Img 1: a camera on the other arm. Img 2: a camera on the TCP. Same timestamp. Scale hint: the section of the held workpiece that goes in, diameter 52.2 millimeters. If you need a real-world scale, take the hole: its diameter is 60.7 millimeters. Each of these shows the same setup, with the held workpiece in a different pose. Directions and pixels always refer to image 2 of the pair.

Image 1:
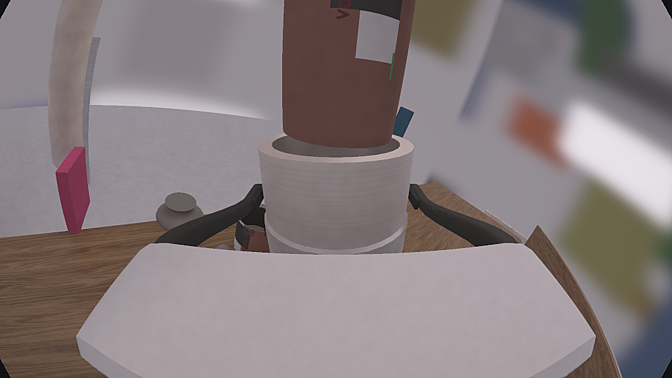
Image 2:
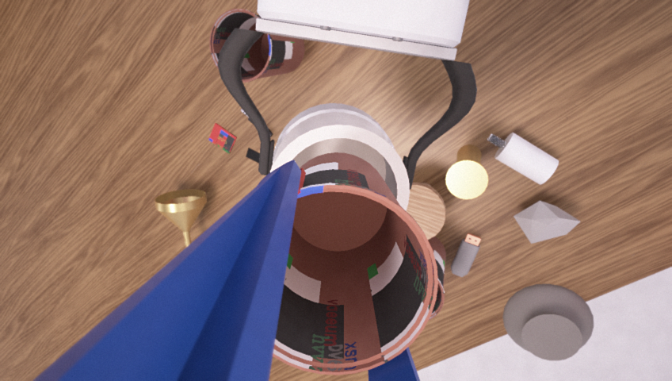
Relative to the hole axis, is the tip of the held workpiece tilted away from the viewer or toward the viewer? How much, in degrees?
away, 7.0 deg
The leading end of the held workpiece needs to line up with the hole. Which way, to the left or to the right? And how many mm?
right, 1 mm
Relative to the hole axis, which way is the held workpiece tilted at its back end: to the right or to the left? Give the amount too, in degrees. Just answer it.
left, 3.0 deg
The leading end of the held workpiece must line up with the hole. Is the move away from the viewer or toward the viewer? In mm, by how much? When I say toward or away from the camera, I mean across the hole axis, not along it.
toward, 2 mm
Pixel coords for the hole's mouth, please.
(338, 196)
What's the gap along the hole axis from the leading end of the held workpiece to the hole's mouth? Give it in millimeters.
5 mm

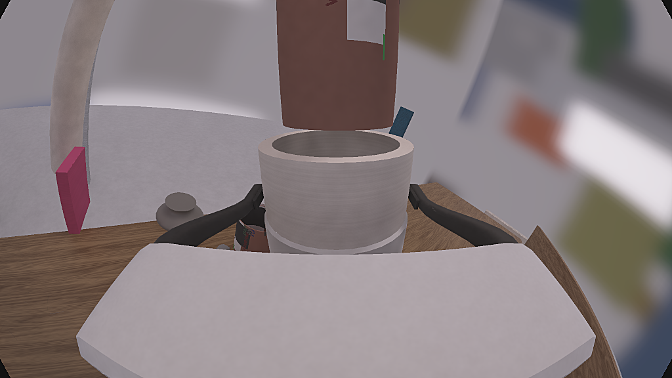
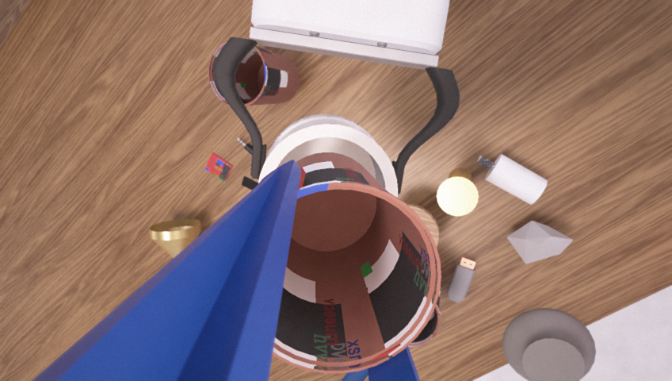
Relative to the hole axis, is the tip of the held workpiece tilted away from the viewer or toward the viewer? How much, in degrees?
0.0 deg
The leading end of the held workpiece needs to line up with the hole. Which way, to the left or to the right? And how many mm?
right, 2 mm
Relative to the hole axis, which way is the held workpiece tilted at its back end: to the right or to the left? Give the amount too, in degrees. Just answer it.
0.0 deg
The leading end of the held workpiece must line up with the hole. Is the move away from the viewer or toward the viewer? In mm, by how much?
toward, 2 mm
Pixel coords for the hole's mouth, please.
(328, 195)
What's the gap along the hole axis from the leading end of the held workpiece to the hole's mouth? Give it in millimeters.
9 mm

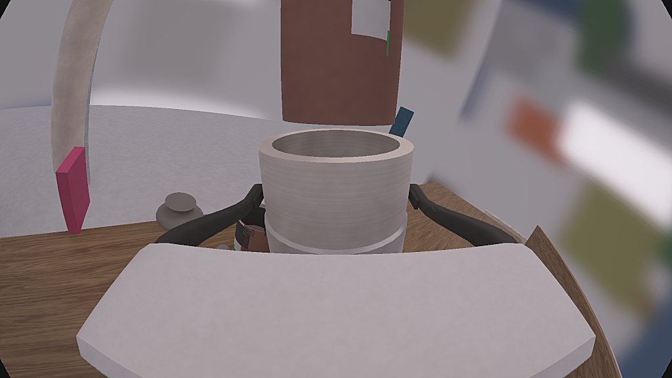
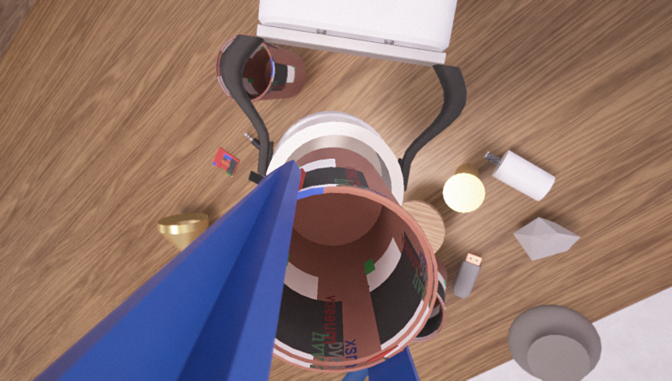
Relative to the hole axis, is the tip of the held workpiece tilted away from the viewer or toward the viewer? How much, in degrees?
toward, 1.0 deg
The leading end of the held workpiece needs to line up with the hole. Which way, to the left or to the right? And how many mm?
right, 1 mm
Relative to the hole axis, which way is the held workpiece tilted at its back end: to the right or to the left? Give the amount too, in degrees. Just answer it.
left, 2.0 deg
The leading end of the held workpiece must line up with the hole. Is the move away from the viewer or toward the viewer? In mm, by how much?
0 mm
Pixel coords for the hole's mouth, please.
(334, 192)
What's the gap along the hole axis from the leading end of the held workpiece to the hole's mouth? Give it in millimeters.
10 mm

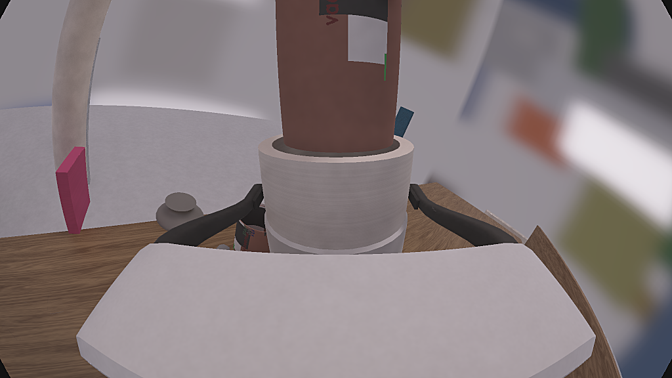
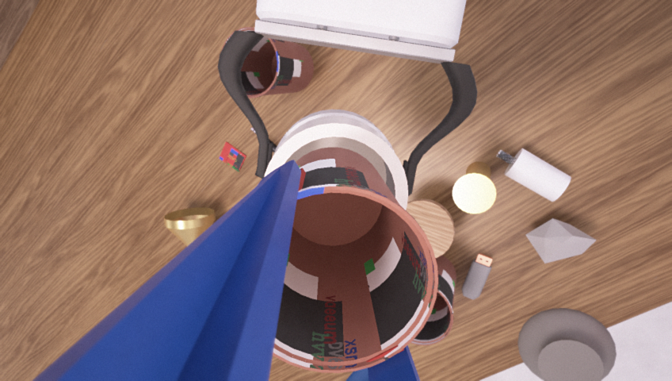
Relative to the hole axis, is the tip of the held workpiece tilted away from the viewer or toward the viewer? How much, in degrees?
0.0 deg
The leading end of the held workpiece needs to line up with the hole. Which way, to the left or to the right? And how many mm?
right, 1 mm
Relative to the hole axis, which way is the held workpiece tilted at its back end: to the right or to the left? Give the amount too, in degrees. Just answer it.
0.0 deg
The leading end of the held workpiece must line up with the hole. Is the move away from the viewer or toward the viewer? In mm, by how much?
toward, 1 mm
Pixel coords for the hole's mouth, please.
(335, 196)
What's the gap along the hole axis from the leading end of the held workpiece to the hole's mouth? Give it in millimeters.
0 mm

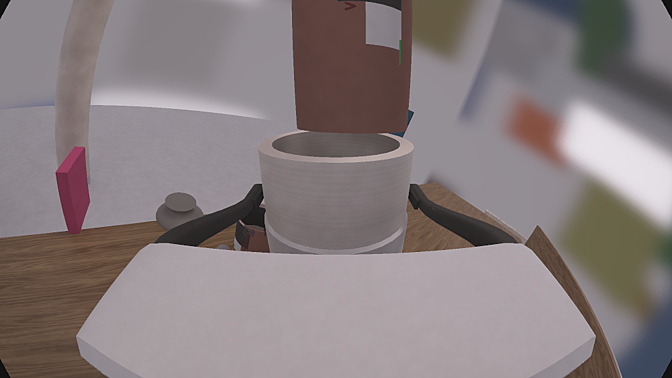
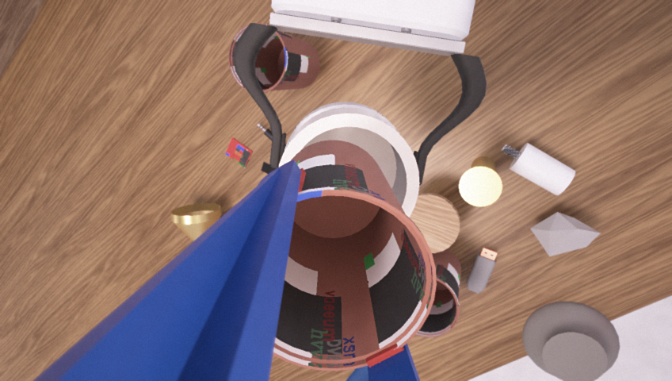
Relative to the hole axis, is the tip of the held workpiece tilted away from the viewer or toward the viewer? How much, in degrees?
toward, 2.7 deg
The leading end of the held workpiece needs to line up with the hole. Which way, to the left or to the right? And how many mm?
right, 8 mm
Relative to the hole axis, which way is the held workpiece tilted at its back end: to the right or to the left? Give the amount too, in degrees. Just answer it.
left, 0.7 deg
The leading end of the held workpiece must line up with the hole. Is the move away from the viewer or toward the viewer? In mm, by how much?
0 mm
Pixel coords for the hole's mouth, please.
(348, 185)
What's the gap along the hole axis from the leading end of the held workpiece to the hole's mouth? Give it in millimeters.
6 mm
